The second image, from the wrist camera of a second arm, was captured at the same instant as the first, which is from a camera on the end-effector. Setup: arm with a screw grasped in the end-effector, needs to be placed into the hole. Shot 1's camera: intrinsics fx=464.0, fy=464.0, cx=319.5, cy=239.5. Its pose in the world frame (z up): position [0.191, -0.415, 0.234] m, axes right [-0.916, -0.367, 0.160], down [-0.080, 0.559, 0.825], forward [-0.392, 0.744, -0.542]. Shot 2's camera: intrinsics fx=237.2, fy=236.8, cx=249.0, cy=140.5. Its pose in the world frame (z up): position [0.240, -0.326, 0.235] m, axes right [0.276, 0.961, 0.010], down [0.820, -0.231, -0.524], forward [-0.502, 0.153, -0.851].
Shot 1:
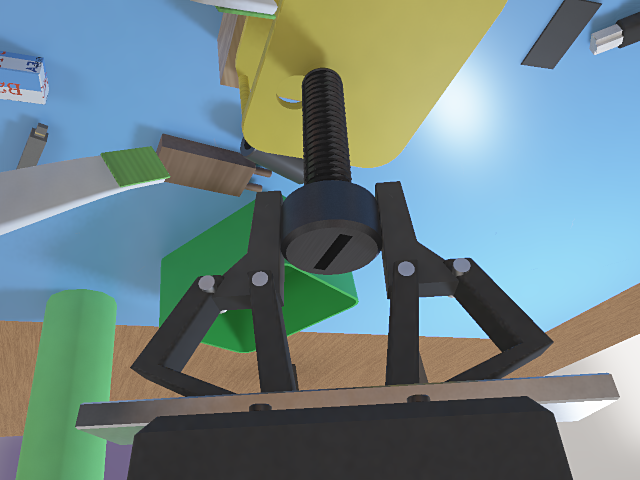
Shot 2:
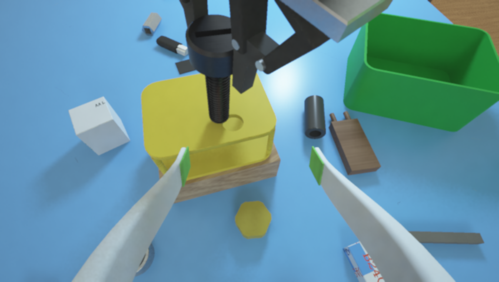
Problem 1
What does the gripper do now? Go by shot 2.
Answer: Swing the screw's tail end 4° to the left and 6° further from the camera, pivoting on its leading end. Shift the screw 0.010 m to the right and 0.005 m nearer to the camera. Then slide it straight in.
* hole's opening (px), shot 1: [296, 93]
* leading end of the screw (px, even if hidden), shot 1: [322, 83]
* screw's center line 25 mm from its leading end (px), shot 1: [324, 130]
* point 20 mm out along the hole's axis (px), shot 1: [303, 127]
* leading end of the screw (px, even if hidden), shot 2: [219, 115]
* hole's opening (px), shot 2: [232, 122]
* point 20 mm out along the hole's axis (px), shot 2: [231, 105]
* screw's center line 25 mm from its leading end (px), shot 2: [218, 95]
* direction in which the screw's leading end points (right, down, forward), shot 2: [-0.10, 0.44, 0.89]
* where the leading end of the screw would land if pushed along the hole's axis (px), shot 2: [219, 118]
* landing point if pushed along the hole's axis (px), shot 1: [320, 77]
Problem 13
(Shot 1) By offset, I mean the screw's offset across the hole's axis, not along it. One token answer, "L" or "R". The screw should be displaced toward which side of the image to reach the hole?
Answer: L
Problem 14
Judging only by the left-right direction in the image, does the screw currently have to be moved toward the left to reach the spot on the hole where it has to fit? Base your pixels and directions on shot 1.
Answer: Yes
